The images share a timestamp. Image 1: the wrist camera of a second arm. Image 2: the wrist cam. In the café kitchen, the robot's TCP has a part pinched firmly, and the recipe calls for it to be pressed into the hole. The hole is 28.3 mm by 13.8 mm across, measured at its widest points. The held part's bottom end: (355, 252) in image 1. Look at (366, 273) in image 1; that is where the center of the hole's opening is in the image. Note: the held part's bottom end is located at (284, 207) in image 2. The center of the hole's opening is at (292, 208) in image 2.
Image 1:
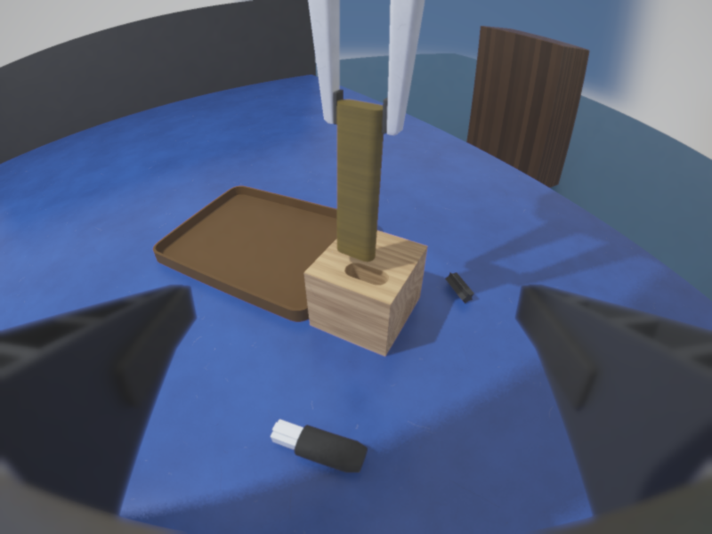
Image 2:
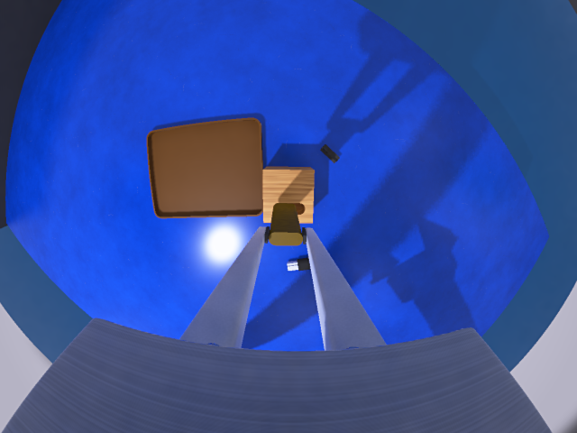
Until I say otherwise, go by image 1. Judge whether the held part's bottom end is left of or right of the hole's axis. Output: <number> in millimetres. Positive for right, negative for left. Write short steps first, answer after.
Leading end at (355, 252), hole at (366, 273)
Gap along the axis ≈ 10.2 mm
Pushed straight in, it lands at (355, 265)
Its miss has a component of 10.8 px left
Scale that way ≈ 1.64 px/mm
Offset = 10.8 / 1.64 = 6.6 mm
Answer: -6.6
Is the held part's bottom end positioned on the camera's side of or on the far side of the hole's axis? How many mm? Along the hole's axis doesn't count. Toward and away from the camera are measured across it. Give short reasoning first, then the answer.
Image 1: leading end at (355, 252), hole at (366, 273)
Image 2: leading end at (284, 207), hole at (292, 208)
Let g be the gap along the axis, d the offset away from image 1's camera, and s the offset to the right in image 1
s ≈ -6.6 mm
In image 1 it looks 12.6 mm out along the axis: 0.75 g + 0.66 d + 0.01 s = 12.6
In image 2 it looks -2.0 mm out along the axis: 0.25 g - 0.9 d - 0.35 s = -2.0
Solving: g = 10.2 mm, d = 7.6 mm
Answer: far side, 7.6 mm
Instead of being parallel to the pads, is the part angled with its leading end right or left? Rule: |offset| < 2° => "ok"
ok
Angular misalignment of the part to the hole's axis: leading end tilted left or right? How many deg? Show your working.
Leading end at (355, 252)
50 mm back along its center line: (358, 178)
If it were straight, that would be at (356, 177)
The difference has a component of 2.1 px right
At about 1.9 px/mm, that's 2.1 / 1.9 = 1.1 mm
Its tail end leans asin(1.1 / 50) = 1° that way, so its leading end points left
Answer: left, 1°
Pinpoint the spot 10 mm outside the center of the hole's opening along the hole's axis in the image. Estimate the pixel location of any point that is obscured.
(366, 260)
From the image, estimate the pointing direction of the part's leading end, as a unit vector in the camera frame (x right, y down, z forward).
[-0.03, 0.76, 0.65]
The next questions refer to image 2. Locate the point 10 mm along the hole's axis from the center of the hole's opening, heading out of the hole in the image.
(293, 211)
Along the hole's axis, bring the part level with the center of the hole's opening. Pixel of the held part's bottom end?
(284, 205)
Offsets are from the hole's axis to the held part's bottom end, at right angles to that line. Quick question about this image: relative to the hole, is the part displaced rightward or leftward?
It's displaced leftward.
